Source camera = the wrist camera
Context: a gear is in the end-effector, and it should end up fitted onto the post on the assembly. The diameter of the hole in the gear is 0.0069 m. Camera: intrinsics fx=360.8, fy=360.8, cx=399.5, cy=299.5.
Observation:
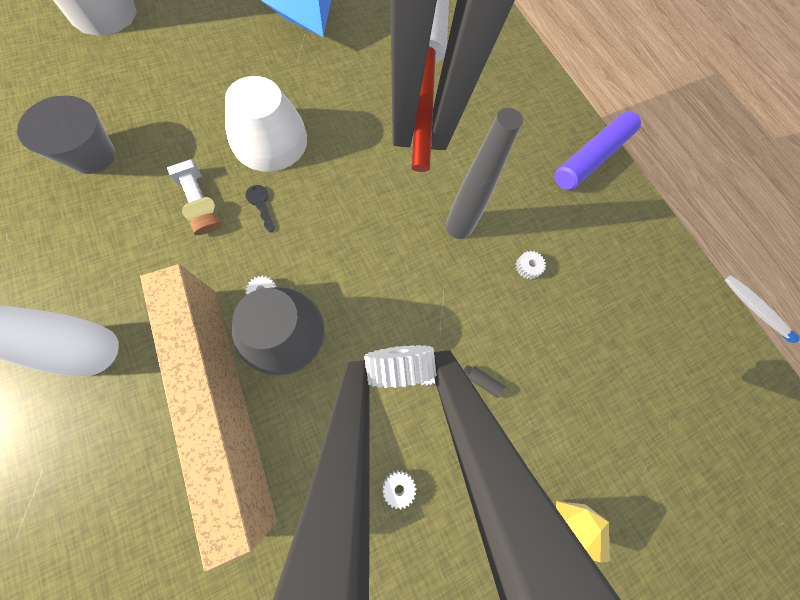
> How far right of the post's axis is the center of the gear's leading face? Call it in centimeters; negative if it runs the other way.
-0.43

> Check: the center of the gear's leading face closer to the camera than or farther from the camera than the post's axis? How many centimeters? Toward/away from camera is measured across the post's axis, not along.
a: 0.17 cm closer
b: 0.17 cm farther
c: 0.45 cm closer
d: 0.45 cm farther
c

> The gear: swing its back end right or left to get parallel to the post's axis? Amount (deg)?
9 deg left

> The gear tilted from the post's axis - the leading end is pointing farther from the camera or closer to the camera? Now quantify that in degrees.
3 deg closer

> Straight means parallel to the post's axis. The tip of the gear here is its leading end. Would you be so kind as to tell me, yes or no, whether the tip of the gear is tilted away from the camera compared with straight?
No

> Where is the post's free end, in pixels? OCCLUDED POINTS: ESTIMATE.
[420, 168]

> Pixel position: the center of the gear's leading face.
[398, 351]

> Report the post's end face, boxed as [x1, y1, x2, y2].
[411, 164, 430, 172]

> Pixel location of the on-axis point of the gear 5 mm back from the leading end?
[400, 366]

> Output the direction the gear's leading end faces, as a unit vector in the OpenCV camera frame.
[-0.11, -0.99, -0.02]

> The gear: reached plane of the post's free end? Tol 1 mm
no

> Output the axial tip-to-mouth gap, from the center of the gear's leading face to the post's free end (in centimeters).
6.40

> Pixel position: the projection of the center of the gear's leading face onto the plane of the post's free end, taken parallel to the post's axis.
[408, 162]

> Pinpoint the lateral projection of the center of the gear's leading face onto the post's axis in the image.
[411, 350]
